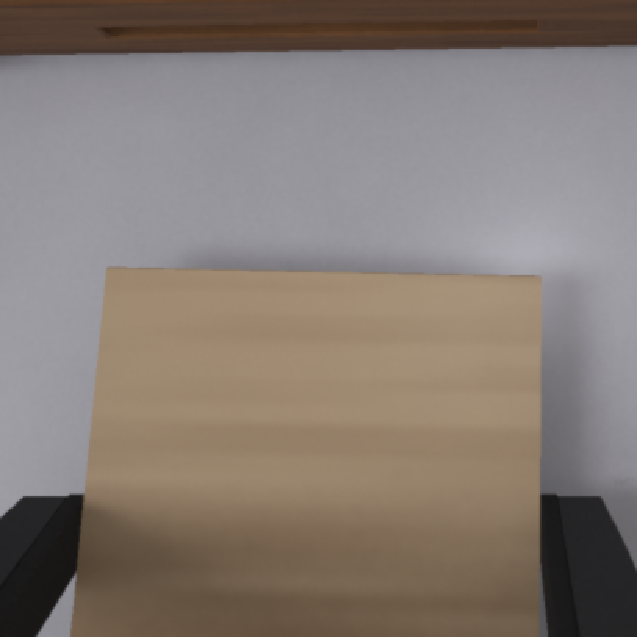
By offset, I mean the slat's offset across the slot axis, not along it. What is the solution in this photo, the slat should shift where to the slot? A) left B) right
A
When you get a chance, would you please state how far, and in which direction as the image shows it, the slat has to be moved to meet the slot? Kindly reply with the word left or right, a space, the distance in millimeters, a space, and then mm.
left 2.0 mm
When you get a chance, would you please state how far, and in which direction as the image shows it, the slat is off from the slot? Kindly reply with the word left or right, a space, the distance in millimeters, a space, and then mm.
right 2.0 mm
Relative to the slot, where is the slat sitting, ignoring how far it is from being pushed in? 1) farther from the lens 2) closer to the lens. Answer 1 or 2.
1
